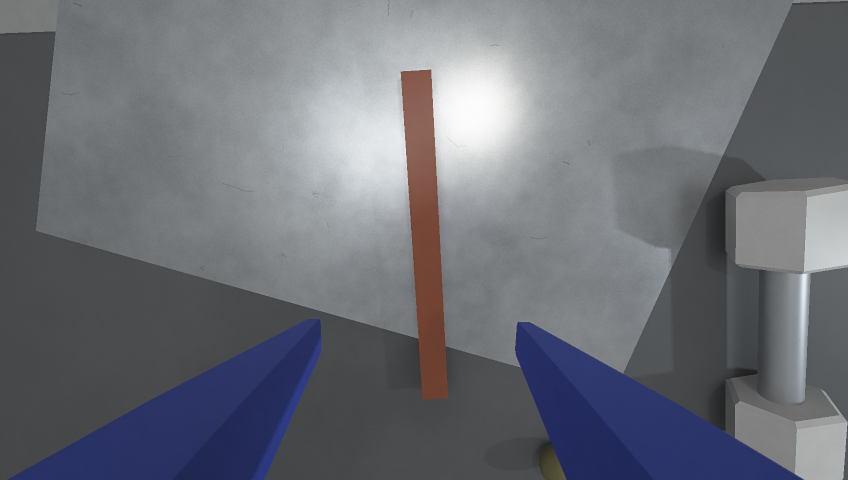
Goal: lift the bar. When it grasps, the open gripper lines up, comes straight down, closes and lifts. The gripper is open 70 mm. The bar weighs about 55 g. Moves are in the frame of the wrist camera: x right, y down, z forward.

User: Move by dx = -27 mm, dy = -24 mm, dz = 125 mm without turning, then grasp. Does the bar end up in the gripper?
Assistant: No.

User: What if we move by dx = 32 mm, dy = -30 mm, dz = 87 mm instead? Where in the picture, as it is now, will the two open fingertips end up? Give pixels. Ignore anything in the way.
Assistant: [415, 246] and [532, 248]

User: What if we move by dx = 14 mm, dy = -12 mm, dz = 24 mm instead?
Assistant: [369, 290] and [533, 292]

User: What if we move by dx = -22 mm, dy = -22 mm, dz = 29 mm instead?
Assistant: [288, 265] and [448, 268]

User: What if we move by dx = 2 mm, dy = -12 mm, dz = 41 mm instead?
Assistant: [350, 286] and [498, 288]

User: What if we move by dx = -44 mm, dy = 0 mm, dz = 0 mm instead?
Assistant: [198, 334] and [393, 336]

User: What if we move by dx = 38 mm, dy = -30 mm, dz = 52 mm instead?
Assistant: [426, 247] and [565, 249]

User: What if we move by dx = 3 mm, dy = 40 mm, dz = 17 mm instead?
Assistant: [339, 421] and [511, 423]

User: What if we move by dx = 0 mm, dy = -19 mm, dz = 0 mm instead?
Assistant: [321, 281] and [515, 284]
